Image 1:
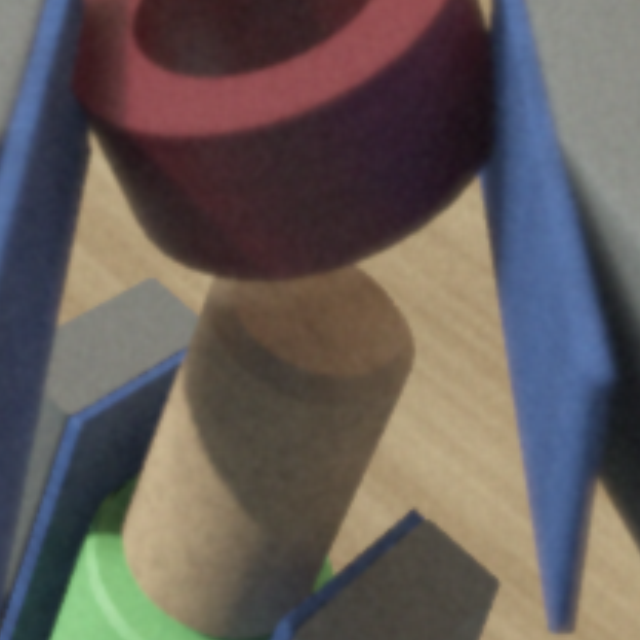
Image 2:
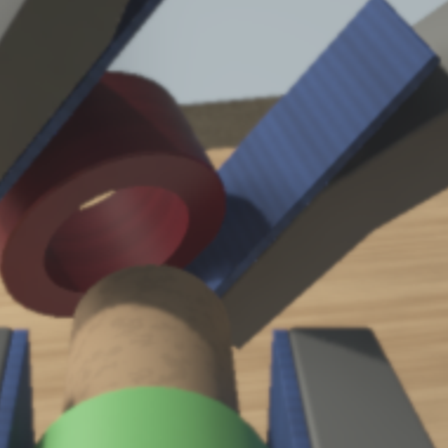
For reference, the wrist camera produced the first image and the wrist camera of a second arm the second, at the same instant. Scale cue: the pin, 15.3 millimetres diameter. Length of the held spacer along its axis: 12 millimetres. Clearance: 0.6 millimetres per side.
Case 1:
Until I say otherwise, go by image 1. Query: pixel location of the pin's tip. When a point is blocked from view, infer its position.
[318, 308]

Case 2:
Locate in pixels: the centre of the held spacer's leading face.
[315, 134]

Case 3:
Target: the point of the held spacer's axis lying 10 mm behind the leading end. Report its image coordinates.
[269, 17]

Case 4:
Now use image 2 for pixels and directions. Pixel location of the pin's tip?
[150, 329]

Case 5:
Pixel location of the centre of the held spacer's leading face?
[117, 241]

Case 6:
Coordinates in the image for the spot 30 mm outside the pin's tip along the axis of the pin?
[150, 208]

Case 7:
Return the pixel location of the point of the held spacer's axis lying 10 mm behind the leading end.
[84, 175]

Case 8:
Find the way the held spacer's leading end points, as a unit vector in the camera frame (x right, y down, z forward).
[0.37, 0.77, -0.52]

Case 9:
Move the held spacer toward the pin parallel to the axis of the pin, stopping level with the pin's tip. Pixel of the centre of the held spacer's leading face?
[113, 302]

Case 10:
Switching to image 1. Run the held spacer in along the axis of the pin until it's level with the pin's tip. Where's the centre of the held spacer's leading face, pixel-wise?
[255, 293]

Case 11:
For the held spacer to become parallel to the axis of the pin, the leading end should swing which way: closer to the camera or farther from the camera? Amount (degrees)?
closer, 15°

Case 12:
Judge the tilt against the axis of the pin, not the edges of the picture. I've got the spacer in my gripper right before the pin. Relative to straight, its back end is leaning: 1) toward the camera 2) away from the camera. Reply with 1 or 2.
1

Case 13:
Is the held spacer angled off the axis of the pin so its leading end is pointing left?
no

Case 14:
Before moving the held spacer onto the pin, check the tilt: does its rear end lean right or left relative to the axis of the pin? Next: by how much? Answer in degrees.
left, 32°

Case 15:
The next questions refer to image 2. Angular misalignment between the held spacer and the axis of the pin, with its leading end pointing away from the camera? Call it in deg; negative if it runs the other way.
27
